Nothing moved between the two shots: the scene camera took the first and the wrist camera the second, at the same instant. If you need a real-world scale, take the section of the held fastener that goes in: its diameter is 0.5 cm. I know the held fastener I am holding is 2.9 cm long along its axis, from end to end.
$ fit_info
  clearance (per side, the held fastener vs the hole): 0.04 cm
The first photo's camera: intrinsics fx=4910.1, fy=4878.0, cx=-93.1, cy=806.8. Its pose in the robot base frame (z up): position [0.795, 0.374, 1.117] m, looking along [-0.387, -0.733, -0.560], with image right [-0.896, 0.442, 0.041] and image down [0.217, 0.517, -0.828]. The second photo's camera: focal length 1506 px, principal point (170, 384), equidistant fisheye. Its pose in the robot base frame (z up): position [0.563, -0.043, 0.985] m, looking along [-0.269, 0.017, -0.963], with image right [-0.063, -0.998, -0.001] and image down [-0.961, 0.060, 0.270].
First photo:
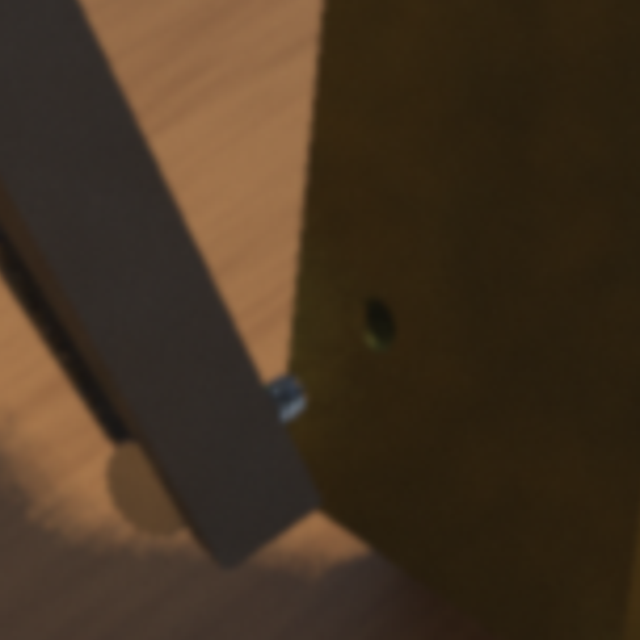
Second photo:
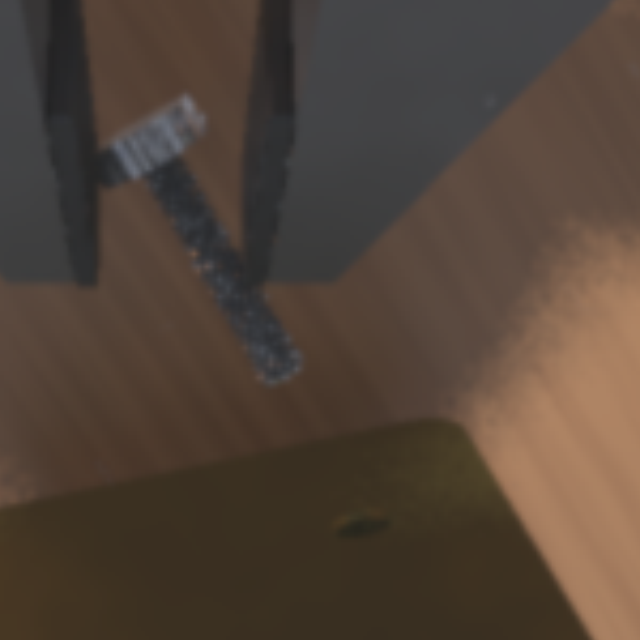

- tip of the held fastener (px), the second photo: (283, 373)
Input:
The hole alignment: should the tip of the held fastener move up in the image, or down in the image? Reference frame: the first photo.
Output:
up
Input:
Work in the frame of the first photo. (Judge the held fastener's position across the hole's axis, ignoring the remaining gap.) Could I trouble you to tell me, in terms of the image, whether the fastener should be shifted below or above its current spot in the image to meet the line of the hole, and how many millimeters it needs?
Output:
Above, 4.7 mm
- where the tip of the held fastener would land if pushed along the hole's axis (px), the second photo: (315, 525)
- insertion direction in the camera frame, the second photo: [0.22, 0.94, 0.26]
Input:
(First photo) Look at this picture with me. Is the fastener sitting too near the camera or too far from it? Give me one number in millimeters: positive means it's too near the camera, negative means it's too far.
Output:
+2.5 mm
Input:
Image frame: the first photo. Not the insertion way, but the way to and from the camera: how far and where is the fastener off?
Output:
2.5 mm too close to the camera
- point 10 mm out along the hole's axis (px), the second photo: (344, 433)
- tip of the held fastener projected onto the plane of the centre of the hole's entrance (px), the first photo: (400, 357)
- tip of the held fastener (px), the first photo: (289, 393)
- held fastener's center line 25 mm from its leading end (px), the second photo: (158, 161)
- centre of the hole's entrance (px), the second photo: (362, 523)
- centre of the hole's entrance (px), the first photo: (376, 323)
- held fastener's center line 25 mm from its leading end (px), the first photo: (168, 475)
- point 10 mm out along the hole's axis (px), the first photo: (311, 344)
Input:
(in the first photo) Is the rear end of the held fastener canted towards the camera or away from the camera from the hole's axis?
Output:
towards
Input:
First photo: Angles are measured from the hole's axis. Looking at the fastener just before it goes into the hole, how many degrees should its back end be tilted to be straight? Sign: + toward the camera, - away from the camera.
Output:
-14.4°
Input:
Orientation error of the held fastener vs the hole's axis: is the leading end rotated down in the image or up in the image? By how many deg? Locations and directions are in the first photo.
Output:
up, 10.7 deg
